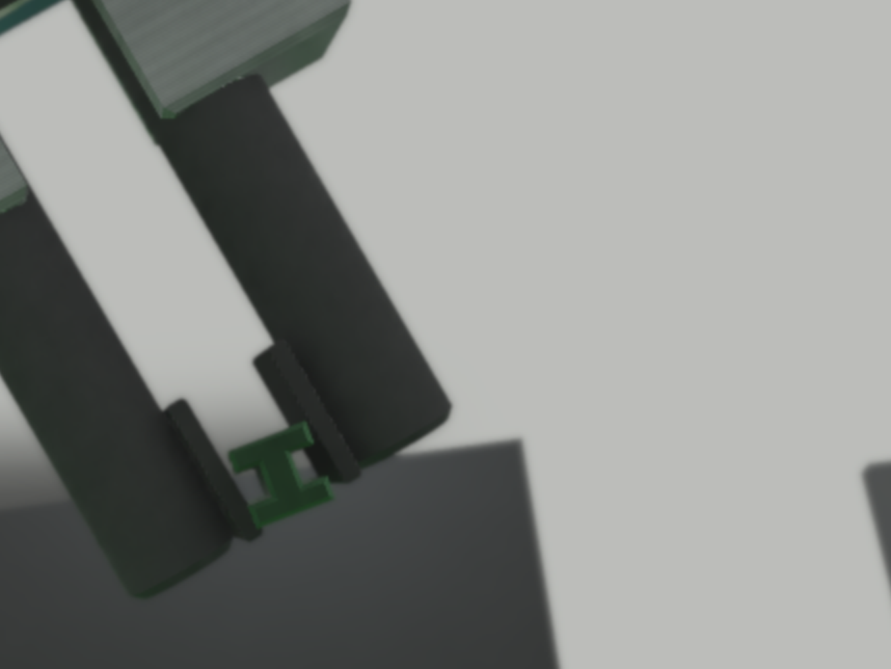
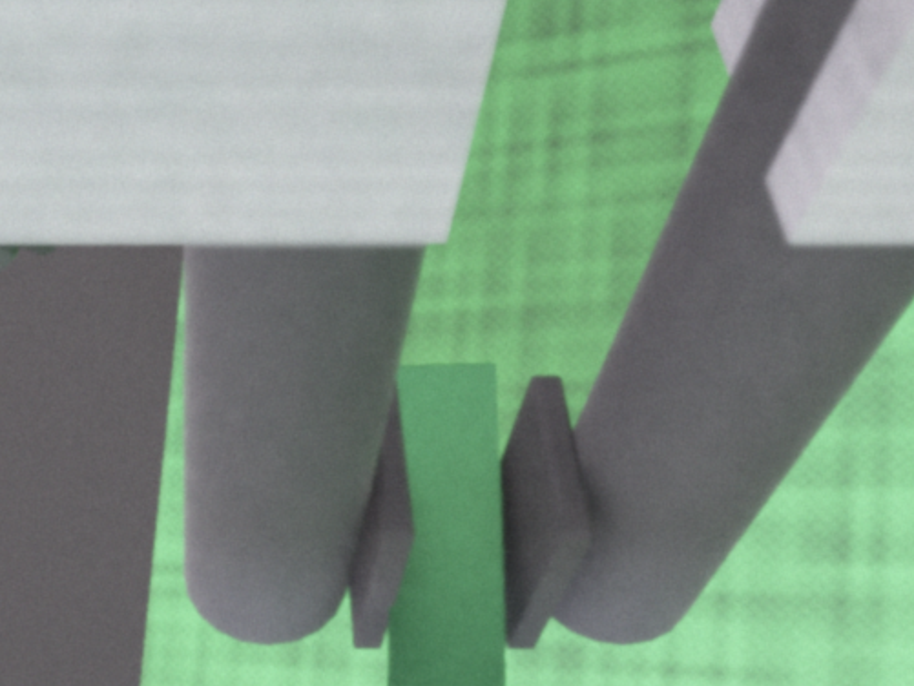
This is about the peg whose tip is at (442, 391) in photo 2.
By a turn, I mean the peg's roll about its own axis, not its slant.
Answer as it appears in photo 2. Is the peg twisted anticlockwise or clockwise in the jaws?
anticlockwise
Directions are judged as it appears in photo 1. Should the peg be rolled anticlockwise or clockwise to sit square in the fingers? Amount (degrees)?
anticlockwise, 9.5°
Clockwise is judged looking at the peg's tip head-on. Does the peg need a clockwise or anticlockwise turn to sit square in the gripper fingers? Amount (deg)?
anticlockwise, 9.5°
